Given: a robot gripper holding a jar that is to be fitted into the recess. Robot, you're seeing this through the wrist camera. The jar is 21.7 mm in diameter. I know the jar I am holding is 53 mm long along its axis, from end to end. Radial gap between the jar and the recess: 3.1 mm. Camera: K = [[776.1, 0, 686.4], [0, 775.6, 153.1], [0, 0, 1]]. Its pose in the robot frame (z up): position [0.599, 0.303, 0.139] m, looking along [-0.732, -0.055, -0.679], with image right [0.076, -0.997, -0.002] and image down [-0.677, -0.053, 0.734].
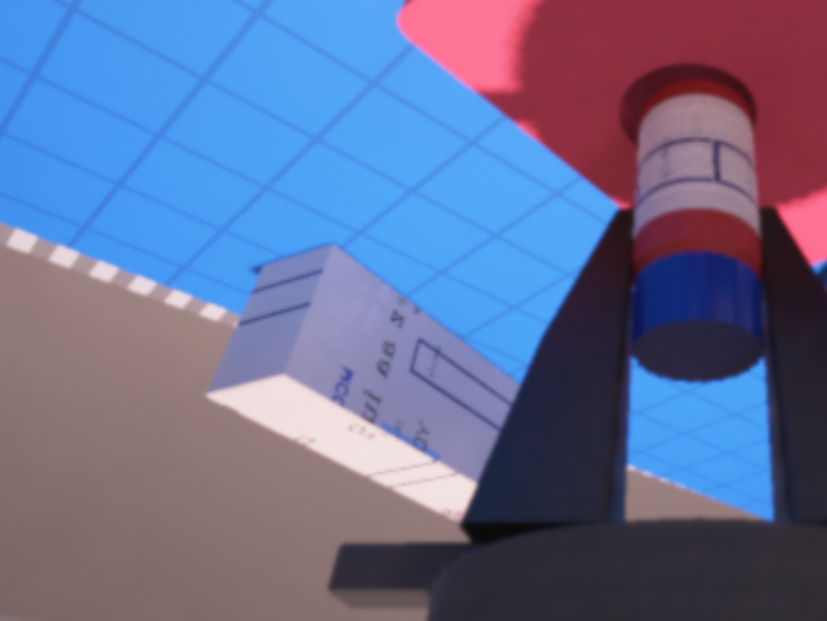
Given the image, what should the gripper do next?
It's lined up and straight, so guide it straight in.
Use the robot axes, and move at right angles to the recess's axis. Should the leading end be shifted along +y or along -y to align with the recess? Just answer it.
+y
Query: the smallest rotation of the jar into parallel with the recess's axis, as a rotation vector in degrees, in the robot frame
[0, 0, 0]
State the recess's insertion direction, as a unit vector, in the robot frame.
[0.00, 0.00, -1.00]
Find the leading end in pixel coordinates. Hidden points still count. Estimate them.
(695, 113)
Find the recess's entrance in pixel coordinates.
(687, 116)
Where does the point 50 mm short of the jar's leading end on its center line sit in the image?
(697, 338)
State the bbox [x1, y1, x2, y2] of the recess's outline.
[618, 63, 756, 162]
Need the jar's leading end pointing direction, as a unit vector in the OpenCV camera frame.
[0.00, -0.74, 0.67]
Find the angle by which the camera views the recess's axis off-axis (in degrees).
44°
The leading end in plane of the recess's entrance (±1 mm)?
yes
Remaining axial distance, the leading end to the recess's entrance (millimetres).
0 mm
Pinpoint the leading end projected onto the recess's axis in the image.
(687, 116)
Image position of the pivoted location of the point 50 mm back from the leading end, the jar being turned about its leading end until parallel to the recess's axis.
(697, 337)
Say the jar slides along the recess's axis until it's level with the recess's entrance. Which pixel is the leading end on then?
(695, 113)
